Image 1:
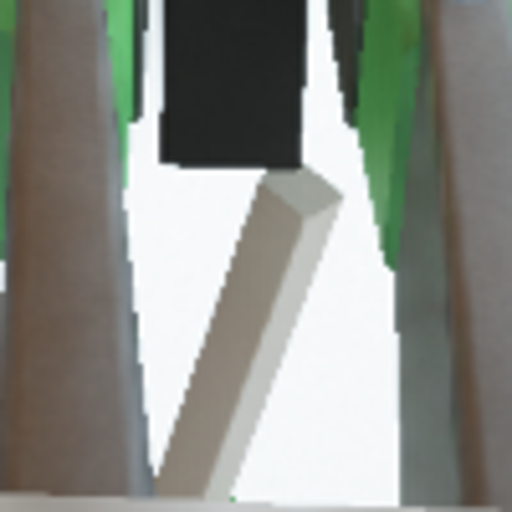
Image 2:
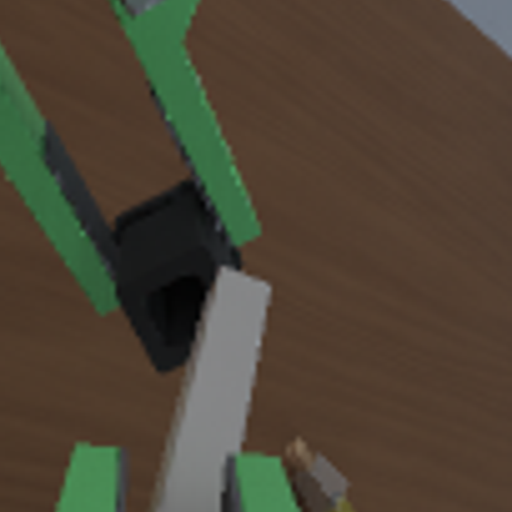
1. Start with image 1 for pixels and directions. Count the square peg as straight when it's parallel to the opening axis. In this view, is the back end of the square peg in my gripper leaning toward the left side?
Yes
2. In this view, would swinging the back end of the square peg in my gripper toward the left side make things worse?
Yes
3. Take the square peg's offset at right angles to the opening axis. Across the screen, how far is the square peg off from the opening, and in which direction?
9 mm to the right
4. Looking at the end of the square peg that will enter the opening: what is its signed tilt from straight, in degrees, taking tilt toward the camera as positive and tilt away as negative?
5°
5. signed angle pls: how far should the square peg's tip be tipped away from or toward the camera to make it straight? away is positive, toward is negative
+5°
